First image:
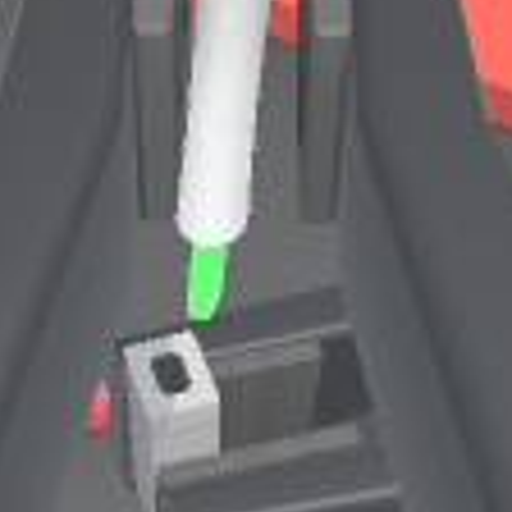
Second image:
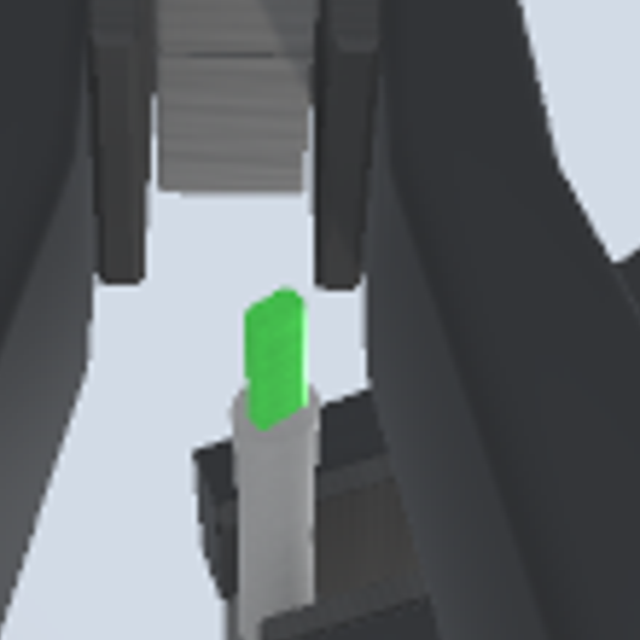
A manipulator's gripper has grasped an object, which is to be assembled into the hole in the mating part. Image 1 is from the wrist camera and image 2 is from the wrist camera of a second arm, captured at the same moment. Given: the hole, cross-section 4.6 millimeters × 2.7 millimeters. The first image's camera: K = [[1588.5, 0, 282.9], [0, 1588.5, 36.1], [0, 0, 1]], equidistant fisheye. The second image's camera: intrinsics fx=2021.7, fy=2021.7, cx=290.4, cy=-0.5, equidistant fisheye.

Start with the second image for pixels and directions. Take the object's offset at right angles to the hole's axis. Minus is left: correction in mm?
-3.1 mm

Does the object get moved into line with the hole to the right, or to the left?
left

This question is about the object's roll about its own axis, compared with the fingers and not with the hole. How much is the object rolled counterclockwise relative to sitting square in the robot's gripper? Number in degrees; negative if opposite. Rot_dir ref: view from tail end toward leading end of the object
-18

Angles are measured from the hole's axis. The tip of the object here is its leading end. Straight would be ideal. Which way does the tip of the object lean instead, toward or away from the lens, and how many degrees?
Away from the lens, 4°

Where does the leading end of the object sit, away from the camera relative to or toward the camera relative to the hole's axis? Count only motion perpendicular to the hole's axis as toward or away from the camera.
Toward

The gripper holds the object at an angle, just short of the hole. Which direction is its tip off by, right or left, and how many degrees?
Left, 2 degrees

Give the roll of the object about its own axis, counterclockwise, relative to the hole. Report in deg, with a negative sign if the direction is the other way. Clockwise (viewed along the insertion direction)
-37

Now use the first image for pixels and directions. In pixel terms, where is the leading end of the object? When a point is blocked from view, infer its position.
(204, 303)

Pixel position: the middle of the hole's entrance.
(170, 373)

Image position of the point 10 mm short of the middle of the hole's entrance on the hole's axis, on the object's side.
(167, 306)

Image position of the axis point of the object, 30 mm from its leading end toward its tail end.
(228, 47)

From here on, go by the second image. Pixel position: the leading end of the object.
(275, 306)

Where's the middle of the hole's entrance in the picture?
(231, 150)

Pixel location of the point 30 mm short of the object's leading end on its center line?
(276, 550)

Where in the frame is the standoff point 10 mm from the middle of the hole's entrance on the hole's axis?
(229, 247)

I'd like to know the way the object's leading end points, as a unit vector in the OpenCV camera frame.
[0.00, -0.74, -0.67]

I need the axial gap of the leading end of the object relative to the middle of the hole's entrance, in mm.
13.0 mm

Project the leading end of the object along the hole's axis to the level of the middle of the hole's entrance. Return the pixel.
(281, 183)

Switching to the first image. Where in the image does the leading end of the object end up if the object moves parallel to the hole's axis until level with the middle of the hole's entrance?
(206, 391)

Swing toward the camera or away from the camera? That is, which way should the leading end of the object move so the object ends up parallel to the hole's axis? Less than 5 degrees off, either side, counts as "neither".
neither
